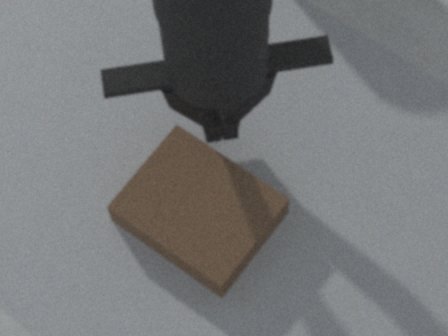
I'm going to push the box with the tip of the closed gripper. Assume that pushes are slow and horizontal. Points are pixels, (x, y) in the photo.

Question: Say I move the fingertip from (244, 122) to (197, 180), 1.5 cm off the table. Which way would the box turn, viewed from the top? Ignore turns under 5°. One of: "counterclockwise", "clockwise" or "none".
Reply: counterclockwise
